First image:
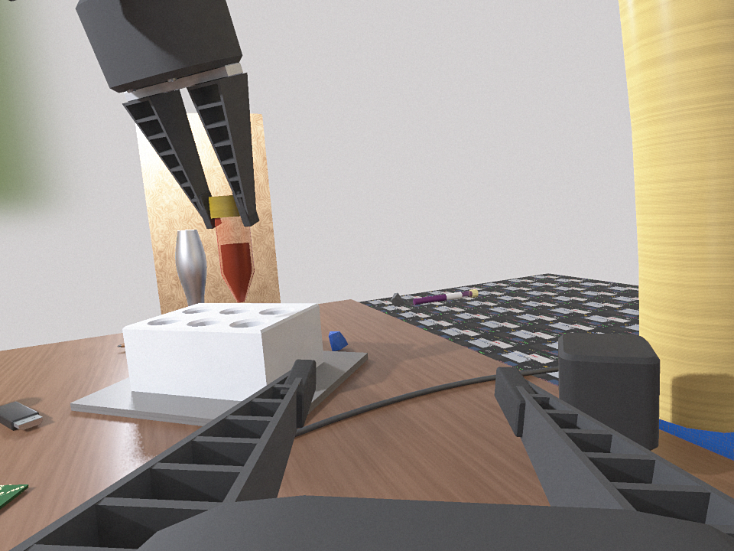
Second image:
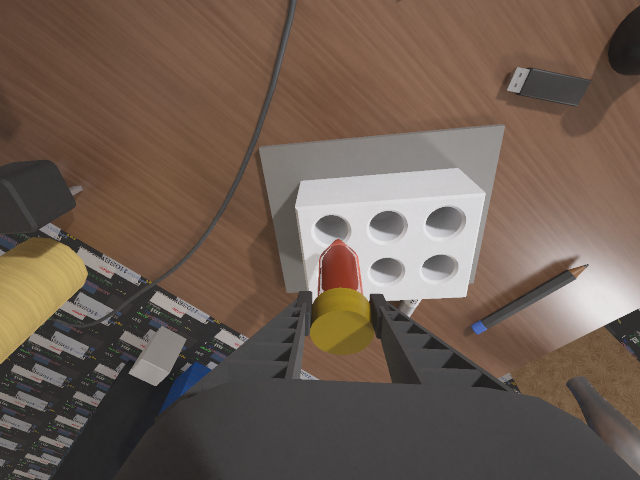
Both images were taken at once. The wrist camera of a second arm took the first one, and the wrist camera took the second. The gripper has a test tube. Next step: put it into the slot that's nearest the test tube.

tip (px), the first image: (241, 301)
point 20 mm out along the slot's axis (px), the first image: (245, 295)
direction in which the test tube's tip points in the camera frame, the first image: [0.07, 0.99, 0.14]
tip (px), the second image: (338, 242)
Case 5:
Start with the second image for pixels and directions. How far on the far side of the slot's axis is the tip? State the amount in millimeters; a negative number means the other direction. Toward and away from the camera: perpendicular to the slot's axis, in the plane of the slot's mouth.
-1
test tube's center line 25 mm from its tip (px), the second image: (339, 266)
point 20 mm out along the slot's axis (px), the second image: (331, 247)
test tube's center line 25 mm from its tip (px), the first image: (237, 266)
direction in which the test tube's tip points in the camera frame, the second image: [0.04, -0.51, 0.86]
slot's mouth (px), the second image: (331, 231)
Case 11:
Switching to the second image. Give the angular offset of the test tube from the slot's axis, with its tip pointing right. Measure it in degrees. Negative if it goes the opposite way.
0
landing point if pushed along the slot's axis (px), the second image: (337, 230)
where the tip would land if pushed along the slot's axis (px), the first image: (243, 322)
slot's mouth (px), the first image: (248, 322)
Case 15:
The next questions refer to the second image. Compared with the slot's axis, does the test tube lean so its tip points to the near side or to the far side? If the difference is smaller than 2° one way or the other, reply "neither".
neither
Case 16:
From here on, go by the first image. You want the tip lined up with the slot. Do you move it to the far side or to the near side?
near side
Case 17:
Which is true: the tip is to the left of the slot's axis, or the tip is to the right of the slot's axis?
left
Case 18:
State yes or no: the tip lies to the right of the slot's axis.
no
